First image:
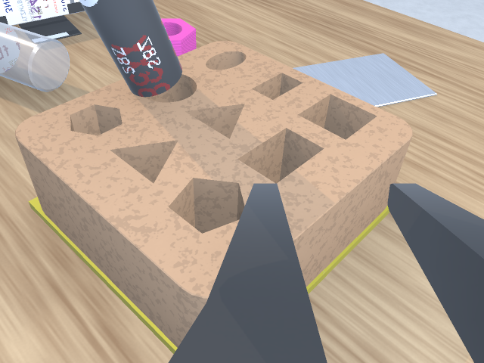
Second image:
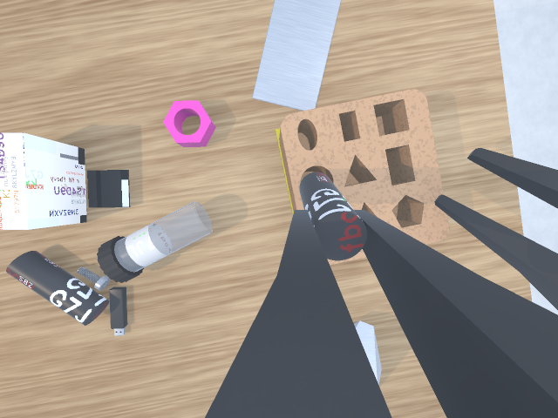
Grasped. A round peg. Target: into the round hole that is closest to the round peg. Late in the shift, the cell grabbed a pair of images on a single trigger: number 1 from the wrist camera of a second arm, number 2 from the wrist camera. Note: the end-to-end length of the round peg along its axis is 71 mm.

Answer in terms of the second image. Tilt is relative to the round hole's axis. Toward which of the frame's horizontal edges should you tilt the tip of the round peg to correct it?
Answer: Toward the bottom edge
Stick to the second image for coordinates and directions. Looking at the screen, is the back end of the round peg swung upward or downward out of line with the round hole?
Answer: downward
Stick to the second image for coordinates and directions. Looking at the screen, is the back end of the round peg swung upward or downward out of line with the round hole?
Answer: downward
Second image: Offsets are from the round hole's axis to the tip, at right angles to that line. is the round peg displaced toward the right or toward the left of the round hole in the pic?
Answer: toward the left
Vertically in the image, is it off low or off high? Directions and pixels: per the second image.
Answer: Low
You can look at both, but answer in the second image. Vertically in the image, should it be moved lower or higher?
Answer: Higher
